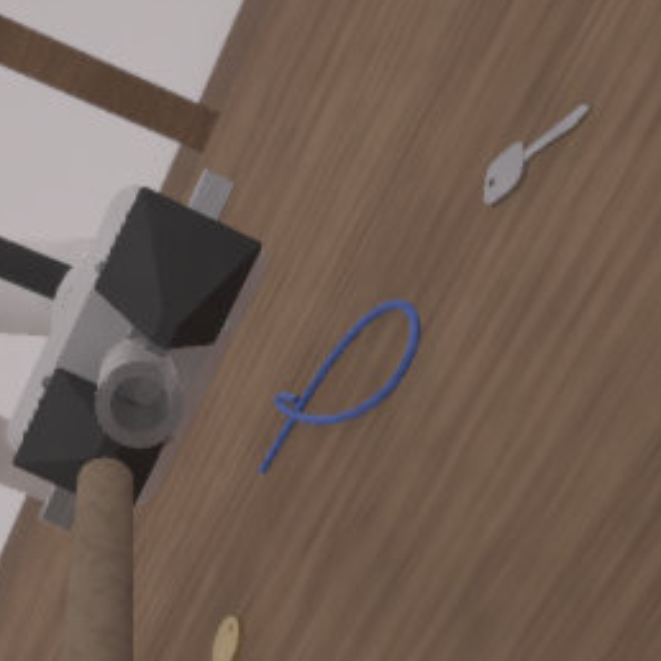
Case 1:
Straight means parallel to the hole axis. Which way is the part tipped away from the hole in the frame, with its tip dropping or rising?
rising
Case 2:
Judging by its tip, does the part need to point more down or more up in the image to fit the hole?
down
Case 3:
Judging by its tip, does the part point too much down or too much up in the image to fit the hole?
up
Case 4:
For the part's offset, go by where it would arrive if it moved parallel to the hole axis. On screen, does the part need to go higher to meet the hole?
Yes
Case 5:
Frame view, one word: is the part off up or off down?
down
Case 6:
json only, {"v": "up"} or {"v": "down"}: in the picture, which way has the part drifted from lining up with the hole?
{"v": "down"}
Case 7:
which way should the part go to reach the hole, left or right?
right
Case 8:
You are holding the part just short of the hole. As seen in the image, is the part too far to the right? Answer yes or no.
No
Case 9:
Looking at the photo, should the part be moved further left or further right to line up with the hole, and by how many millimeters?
Further right, 6.8 mm
